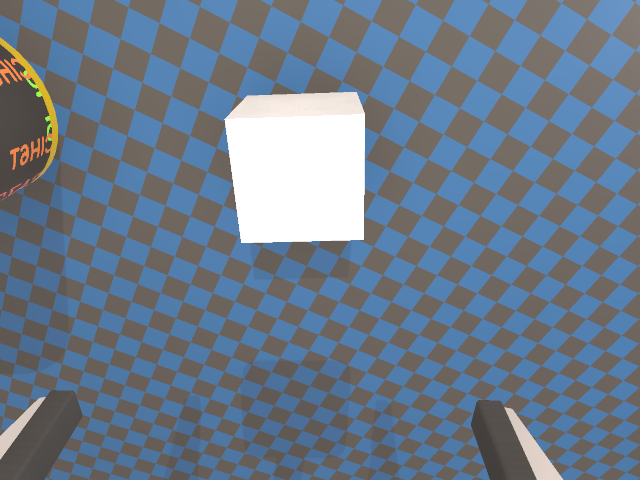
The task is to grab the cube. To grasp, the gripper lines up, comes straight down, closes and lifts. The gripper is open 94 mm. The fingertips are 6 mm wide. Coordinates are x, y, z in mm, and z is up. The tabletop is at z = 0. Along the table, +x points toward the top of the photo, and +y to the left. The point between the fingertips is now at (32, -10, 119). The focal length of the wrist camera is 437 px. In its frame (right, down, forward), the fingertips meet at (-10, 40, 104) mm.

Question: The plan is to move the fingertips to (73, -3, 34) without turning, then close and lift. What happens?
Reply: It's held firmly, and lifts cleanly.

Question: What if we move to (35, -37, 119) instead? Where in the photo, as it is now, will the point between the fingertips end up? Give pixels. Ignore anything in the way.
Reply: (386, 399)

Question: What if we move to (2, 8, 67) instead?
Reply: (245, 351)
